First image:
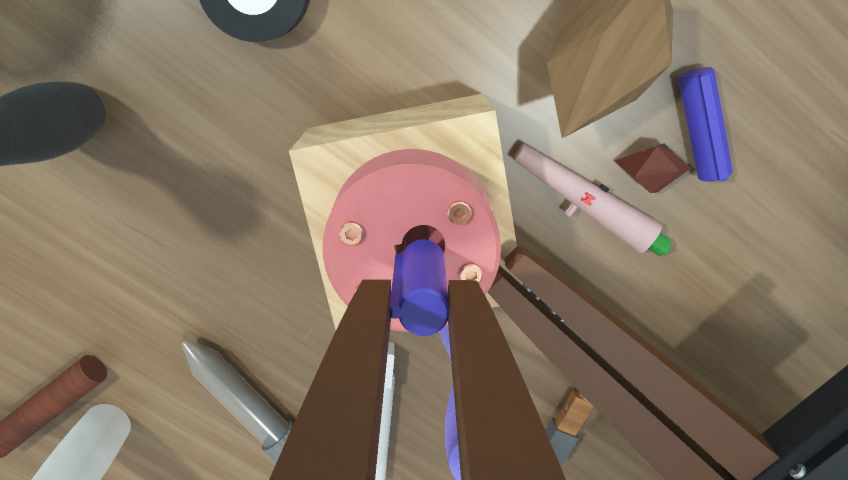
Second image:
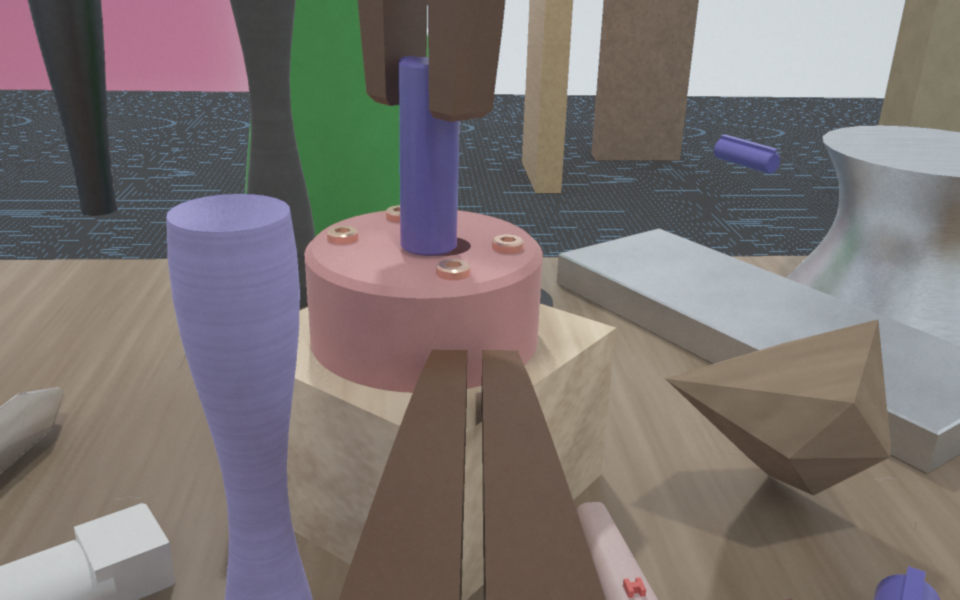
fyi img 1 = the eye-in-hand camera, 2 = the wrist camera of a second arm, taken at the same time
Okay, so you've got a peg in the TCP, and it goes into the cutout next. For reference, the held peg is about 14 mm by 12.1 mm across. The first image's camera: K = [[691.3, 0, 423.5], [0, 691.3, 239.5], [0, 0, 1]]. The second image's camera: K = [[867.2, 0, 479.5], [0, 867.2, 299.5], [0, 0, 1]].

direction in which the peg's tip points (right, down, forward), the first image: [0.00, -0.30, 0.95]
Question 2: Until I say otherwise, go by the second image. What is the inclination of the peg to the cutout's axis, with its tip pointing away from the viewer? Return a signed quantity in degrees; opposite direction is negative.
-1
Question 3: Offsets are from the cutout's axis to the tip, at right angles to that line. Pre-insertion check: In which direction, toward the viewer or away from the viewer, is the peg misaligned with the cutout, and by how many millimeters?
Toward the viewer, 2.4 mm
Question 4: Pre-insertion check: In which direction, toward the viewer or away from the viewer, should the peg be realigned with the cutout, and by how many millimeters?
Away from the viewer, 2.4 mm
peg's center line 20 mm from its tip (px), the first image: (423, 284)
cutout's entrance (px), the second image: (442, 245)
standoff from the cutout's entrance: 0.5 mm
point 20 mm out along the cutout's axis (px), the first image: (424, 271)
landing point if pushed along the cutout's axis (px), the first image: (423, 258)
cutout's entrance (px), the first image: (423, 245)
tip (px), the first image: (423, 258)
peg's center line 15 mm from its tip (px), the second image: (429, 178)
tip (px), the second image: (428, 247)
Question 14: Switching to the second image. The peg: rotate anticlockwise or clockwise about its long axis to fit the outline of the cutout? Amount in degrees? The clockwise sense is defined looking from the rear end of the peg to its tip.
12° anticlockwise
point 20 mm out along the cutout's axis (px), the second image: (442, 155)
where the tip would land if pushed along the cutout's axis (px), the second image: (428, 249)
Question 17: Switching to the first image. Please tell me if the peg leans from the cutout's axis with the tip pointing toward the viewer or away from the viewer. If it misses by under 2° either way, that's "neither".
neither
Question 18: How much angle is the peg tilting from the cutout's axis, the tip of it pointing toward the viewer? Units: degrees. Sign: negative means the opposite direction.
-1
